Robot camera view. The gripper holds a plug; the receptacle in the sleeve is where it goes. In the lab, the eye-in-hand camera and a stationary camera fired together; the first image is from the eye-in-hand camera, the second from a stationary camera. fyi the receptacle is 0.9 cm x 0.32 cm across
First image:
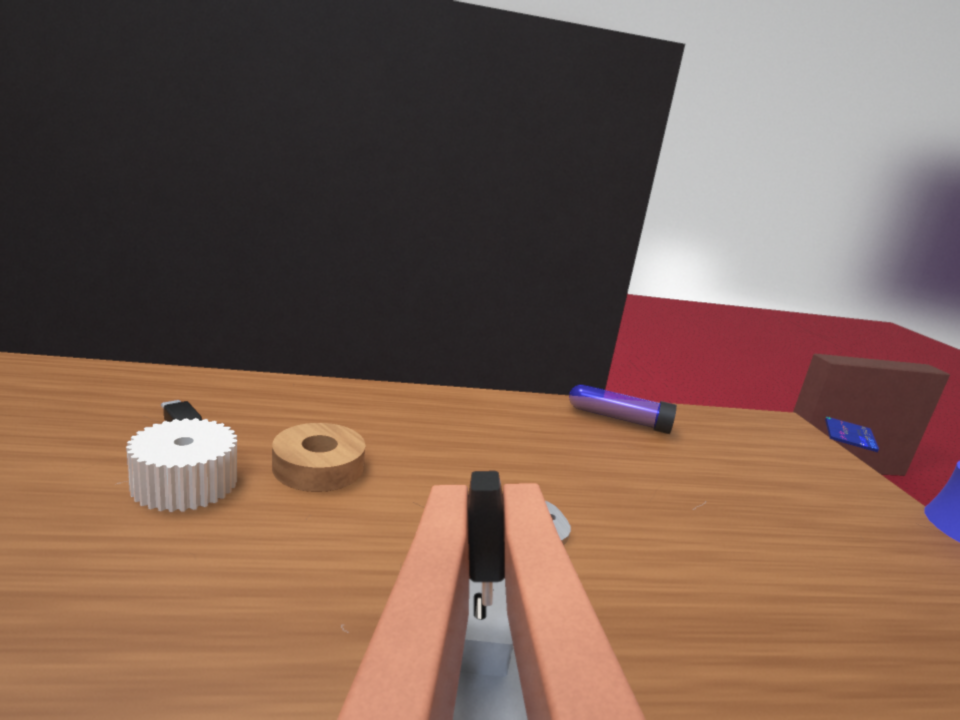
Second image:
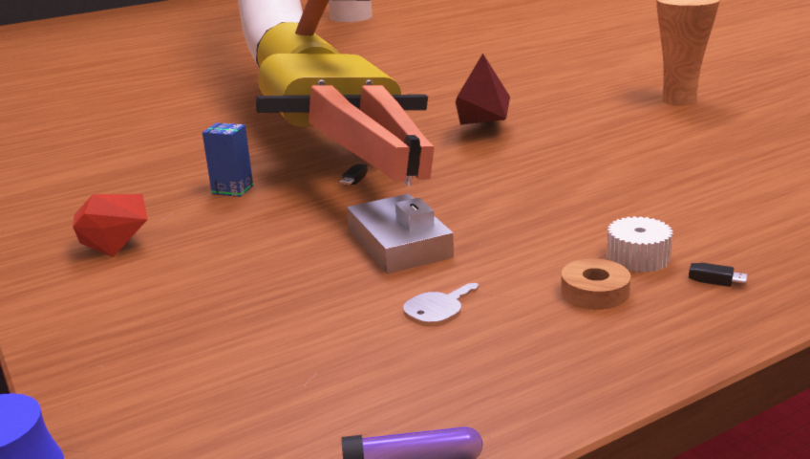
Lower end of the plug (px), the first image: (487, 593)
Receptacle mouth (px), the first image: (480, 605)
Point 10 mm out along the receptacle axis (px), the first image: (485, 572)
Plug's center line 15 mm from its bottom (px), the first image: (486, 536)
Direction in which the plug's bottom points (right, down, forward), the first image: [0.02, 0.95, 0.32]
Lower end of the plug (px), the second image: (407, 184)
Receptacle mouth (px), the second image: (414, 206)
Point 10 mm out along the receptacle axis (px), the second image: (413, 190)
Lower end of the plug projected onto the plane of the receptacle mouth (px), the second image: (408, 201)
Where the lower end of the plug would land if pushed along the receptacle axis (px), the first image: (480, 632)

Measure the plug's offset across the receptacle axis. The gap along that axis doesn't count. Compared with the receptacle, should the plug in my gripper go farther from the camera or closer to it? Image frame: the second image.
It should go closer to the camera.

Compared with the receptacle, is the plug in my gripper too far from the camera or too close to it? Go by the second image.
It's too far from the camera.

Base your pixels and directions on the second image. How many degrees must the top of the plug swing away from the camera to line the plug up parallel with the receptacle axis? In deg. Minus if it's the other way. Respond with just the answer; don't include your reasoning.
-1.8

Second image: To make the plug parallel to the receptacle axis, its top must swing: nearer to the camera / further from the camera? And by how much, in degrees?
1.8° nearer

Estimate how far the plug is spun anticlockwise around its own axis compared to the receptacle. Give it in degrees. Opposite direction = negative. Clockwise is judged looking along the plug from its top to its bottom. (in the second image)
0.0

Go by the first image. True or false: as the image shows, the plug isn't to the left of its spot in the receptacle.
True

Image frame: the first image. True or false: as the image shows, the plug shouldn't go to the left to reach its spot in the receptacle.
False
